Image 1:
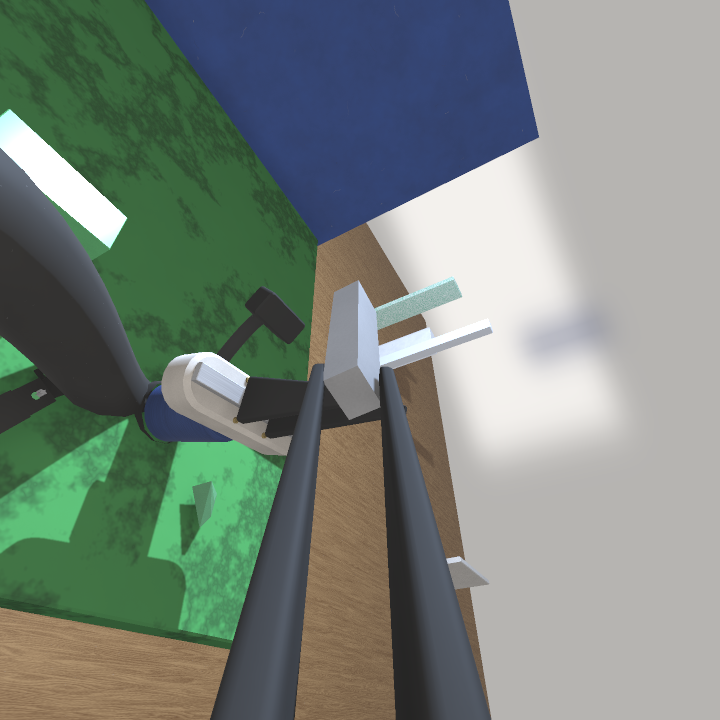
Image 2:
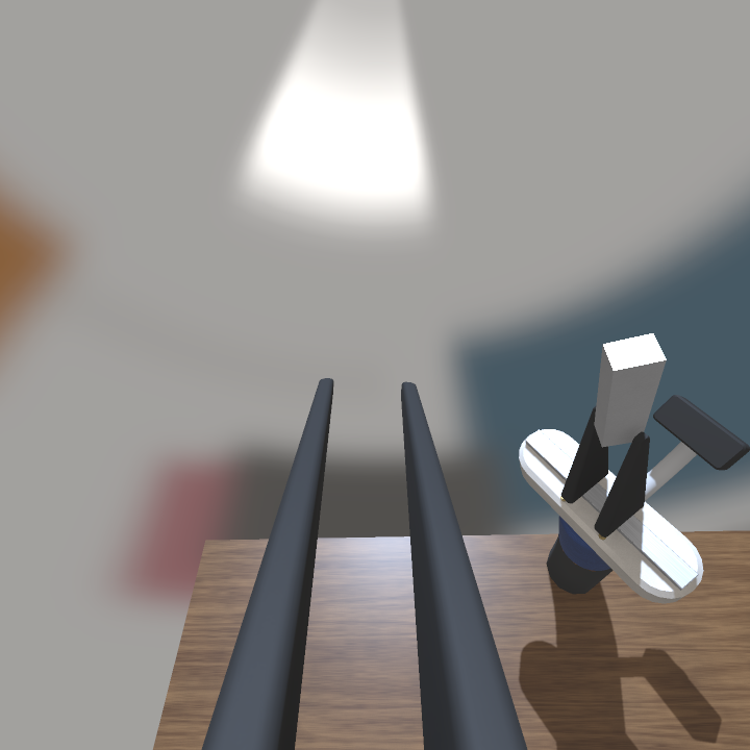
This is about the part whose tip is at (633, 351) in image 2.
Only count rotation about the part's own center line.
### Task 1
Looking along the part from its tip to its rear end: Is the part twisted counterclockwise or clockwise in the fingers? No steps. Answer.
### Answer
Clockwise

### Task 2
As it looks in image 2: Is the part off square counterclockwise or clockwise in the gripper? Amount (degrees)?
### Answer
Clockwise, 31 degrees

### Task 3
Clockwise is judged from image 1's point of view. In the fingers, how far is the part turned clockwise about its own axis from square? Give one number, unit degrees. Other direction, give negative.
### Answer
-31
